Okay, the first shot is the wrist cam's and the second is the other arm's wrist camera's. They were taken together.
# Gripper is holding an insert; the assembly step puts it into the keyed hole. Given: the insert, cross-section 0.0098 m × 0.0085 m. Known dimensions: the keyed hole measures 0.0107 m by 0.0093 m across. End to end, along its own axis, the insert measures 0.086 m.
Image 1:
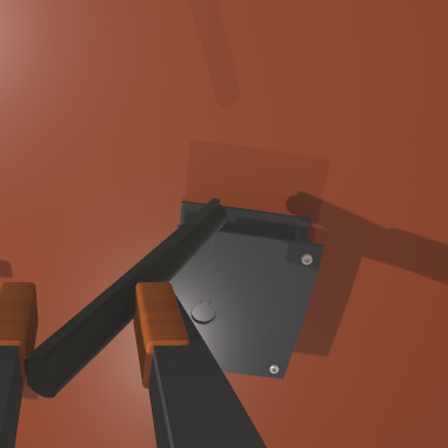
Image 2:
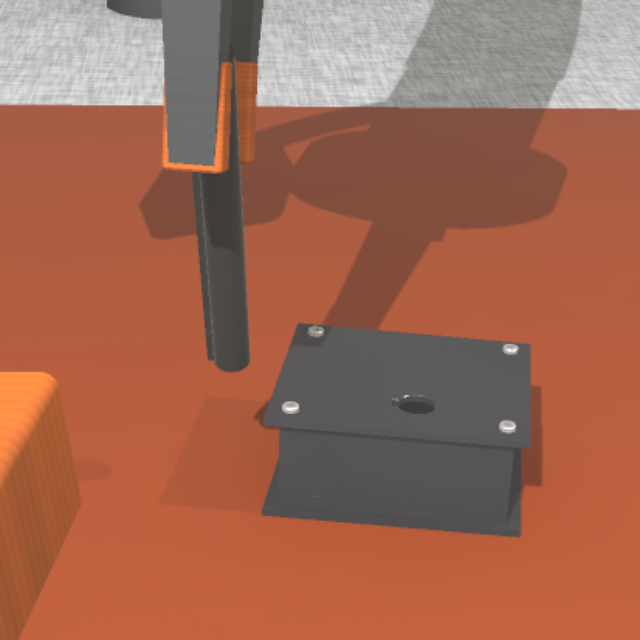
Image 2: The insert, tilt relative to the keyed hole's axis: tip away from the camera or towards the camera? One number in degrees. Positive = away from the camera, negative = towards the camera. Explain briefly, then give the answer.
If it were straight, the insert would be seen about 63° from end-on
It's seen about 43° from end-on
Its back end leans 63 - 43 = 20° towards the camera, so its tip points away from the camera
Answer: +20
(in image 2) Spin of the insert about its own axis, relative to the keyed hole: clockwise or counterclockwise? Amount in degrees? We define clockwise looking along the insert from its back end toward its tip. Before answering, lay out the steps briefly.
Across its tip, its midline runs from (211,356) to (252,361)
Matched to the keyed hole, that would run from (211,356) to (252,361)
So it's rolled about 0°
Answer: 0 deg
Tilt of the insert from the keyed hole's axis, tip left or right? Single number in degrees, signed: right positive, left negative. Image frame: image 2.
+1
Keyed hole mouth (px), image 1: (203,314)
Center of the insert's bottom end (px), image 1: (214,214)
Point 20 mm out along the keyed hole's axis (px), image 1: (201,346)
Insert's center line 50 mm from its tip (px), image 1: (139,286)
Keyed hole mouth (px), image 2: (416,404)
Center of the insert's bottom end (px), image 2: (232,359)
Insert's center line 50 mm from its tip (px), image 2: (221,197)
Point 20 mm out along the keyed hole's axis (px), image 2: (422,329)
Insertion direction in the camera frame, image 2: [-0.10, 0.89, 0.45]
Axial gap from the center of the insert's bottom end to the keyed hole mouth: 8.7 mm
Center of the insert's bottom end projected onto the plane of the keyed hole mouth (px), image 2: (232,391)
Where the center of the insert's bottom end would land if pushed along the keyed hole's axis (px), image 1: (214,205)
